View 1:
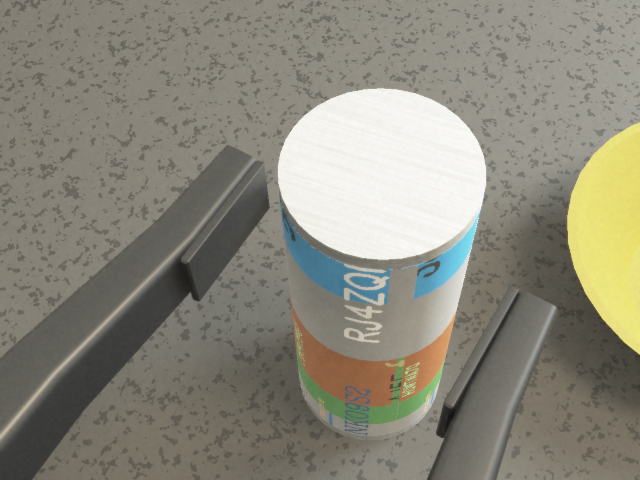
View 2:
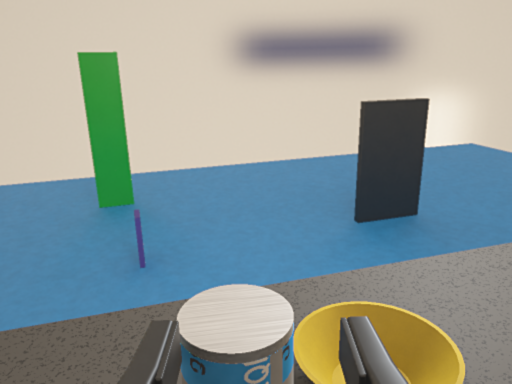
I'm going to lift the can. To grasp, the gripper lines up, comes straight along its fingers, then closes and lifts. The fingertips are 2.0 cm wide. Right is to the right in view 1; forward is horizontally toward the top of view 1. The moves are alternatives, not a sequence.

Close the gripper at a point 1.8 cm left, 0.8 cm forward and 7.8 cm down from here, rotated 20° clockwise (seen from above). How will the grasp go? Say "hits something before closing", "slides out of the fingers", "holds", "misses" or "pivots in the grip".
slides out of the fingers

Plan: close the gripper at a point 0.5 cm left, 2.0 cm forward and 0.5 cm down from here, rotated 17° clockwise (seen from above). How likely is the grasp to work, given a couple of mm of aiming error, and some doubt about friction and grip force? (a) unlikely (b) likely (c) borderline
c

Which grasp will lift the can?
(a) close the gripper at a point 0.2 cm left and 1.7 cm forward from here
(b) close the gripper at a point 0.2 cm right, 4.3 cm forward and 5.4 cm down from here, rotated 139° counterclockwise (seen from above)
(a)

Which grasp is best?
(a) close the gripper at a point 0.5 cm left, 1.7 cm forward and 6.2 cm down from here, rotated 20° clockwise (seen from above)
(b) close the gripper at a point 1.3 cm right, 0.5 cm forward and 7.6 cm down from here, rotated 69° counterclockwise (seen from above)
(a)
